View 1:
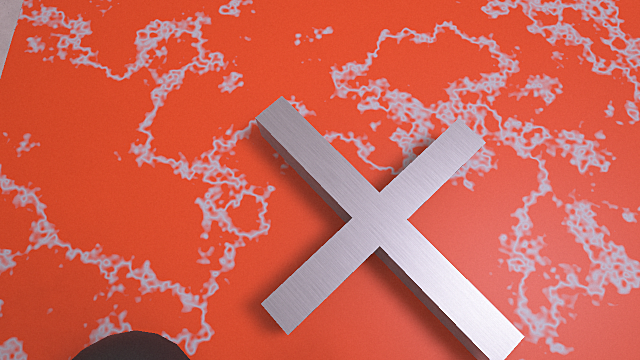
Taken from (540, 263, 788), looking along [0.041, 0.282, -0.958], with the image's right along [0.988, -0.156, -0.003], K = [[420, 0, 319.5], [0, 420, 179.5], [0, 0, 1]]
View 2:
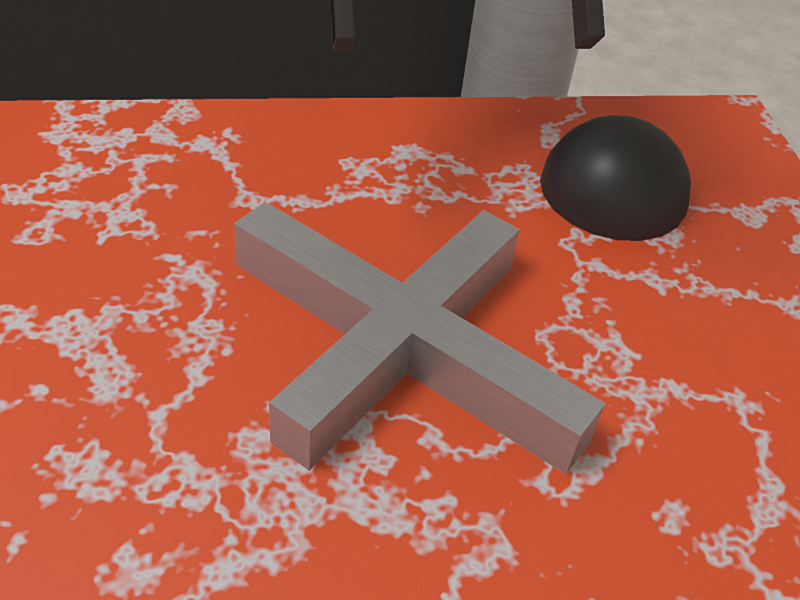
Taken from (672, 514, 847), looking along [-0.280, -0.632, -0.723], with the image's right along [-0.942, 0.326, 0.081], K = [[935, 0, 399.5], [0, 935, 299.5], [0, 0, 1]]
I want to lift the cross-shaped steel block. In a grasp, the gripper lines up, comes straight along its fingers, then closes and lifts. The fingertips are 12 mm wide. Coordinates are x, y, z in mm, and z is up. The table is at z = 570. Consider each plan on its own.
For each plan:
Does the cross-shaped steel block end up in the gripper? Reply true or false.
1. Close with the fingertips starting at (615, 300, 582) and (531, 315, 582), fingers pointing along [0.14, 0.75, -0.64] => false
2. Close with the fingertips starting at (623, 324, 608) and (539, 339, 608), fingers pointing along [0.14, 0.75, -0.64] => false
